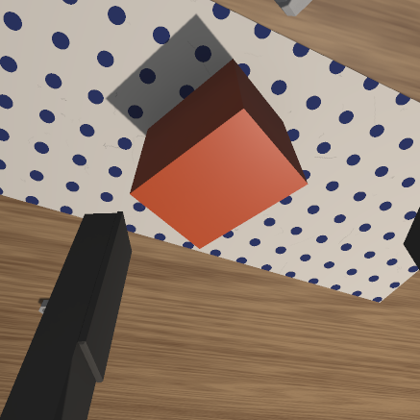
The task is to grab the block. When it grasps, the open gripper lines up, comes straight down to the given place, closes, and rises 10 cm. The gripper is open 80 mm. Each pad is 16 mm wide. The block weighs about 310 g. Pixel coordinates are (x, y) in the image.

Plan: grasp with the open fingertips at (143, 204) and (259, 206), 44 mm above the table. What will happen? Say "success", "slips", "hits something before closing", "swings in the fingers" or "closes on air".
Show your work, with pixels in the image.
Way in: clear.
The fingers overlap it by 31 mm from their tips.
They meet a corner or a slope.
That's too steep for friction to hold.
Answer: slips
